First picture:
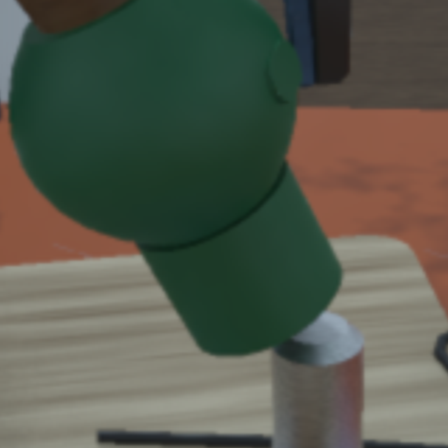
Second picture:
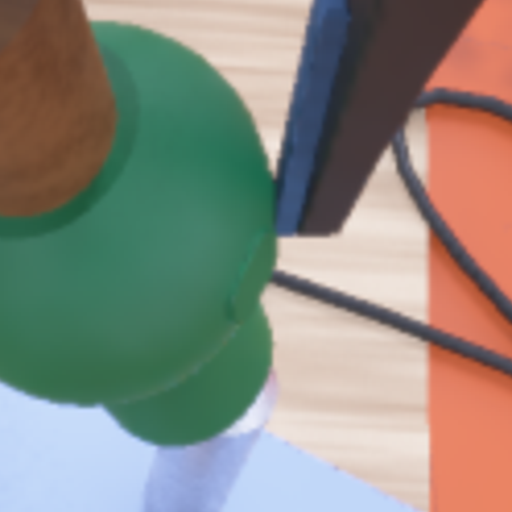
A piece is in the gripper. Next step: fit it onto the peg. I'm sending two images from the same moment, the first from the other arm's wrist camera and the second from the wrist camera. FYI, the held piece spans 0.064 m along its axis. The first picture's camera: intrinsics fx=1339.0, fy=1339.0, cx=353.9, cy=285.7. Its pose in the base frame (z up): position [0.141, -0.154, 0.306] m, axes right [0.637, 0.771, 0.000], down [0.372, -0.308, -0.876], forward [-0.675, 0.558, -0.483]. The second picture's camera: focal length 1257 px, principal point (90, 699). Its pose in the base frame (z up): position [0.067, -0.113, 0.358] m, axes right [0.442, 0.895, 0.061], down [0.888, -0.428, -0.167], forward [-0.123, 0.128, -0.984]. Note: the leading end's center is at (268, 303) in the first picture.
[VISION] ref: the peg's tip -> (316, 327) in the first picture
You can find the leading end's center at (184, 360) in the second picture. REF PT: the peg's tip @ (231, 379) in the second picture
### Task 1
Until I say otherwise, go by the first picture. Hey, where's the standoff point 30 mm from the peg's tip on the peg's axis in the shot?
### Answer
(313, 112)
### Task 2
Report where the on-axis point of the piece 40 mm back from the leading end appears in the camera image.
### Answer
(117, 36)
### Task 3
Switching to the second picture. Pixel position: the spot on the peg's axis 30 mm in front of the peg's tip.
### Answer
(284, 249)
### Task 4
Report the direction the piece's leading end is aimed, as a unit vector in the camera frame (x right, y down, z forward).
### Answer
[0.35, 0.17, 0.92]
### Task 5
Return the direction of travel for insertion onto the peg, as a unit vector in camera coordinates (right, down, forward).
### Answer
[-0.06, 0.17, 0.98]
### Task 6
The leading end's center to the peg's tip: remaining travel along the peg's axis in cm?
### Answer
0.43 cm
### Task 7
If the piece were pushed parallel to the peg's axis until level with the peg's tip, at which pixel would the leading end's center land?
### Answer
(179, 376)
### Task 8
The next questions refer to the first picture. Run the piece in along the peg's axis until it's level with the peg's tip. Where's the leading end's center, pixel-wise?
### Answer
(269, 331)
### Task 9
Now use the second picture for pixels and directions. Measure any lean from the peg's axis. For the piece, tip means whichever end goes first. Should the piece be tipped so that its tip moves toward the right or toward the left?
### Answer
Its tip should move toward the left.
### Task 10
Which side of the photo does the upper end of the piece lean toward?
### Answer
The left.
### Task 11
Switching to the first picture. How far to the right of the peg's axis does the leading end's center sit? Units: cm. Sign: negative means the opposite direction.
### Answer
-0.62
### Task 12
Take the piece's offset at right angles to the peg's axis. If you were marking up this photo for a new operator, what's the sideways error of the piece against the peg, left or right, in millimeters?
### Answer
Left, 6.2 mm
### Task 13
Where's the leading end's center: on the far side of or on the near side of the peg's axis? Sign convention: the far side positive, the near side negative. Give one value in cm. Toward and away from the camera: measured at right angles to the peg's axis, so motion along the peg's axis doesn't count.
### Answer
-0.09
